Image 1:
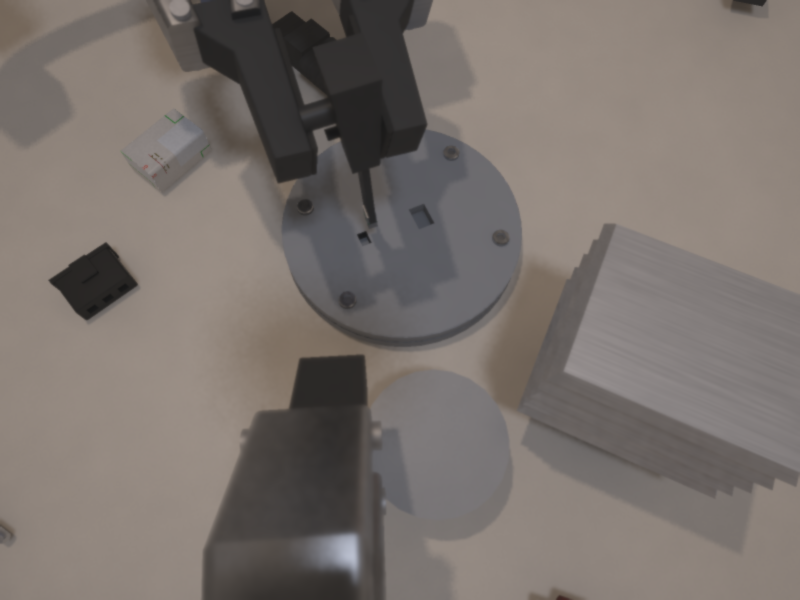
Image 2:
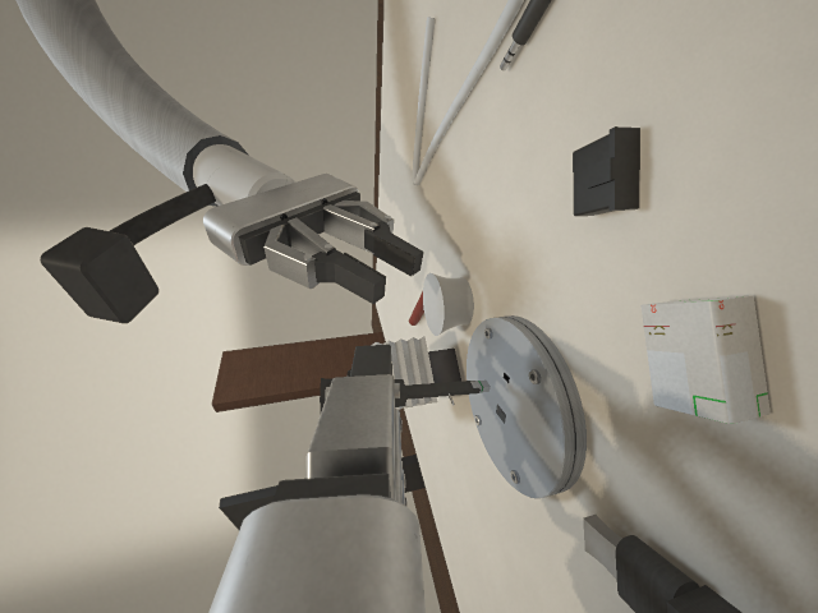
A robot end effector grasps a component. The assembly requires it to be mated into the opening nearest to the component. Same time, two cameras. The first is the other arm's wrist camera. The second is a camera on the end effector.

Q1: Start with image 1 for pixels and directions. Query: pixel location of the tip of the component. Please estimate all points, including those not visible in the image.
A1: (371, 221)

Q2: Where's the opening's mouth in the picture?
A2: (364, 238)

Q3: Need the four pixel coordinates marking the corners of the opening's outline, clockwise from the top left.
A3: (356, 234), (366, 230), (371, 242), (362, 246)

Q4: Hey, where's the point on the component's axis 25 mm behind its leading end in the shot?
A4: (365, 185)

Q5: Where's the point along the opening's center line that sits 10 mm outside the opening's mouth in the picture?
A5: (363, 224)

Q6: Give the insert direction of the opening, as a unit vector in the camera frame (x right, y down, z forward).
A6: [-0.02, 0.38, 0.92]

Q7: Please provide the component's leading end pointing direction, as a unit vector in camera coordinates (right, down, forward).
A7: [0.02, 0.31, 0.95]

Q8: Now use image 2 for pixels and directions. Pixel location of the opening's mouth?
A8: (506, 377)

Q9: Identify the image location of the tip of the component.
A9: (487, 385)

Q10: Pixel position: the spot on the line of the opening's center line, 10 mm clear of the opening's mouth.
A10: (487, 381)

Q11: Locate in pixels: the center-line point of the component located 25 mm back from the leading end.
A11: (438, 389)

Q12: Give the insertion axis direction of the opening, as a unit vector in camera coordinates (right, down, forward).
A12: [0.96, -0.10, 0.25]

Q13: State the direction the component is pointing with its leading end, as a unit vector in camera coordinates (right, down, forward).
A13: [0.97, -0.02, 0.22]

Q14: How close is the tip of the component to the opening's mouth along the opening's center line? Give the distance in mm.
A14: 9.6 mm

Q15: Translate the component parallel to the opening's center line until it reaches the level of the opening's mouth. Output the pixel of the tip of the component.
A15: (505, 382)

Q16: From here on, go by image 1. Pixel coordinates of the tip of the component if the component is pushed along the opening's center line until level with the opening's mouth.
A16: (371, 235)

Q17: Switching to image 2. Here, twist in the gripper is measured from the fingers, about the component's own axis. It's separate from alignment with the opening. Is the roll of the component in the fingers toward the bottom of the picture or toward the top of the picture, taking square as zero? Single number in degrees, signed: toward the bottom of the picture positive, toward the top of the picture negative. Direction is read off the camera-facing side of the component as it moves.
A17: 0

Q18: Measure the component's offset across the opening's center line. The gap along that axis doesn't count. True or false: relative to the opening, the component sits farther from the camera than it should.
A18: True

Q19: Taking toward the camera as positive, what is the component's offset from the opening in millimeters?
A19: -1.9 mm

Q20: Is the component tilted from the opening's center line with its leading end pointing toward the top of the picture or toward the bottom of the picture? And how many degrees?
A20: 5 degrees down

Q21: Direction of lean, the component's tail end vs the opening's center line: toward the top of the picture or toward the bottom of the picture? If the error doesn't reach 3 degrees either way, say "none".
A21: up

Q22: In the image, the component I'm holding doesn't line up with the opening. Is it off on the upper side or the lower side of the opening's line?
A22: lower

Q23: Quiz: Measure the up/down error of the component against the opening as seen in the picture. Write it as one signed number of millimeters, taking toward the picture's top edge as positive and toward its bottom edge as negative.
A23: -2.2 mm
